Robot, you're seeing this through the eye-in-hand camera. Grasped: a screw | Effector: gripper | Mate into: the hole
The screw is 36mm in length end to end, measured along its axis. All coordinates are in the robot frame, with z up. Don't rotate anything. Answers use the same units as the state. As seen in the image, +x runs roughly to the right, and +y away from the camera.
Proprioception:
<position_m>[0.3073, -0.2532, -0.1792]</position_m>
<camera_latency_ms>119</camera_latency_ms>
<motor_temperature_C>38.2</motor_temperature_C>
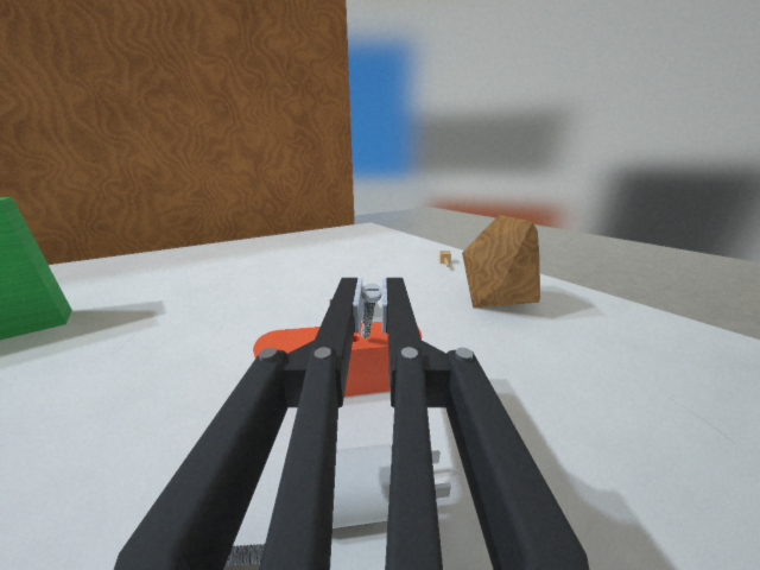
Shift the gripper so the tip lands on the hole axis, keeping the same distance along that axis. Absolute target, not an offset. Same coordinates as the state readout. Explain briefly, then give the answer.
Now at [0.3073, -0.2532, -0.1792]
Move by [-0.0067, 0.0019, 0.0000]
x: 0.3073 - 0.0067 = 0.3006
y: -0.2532 + 0.0019 = -0.2513
z: -0.1792 + 0.0000 = -0.1792
=> [0.3006, -0.2513, -0.1792]
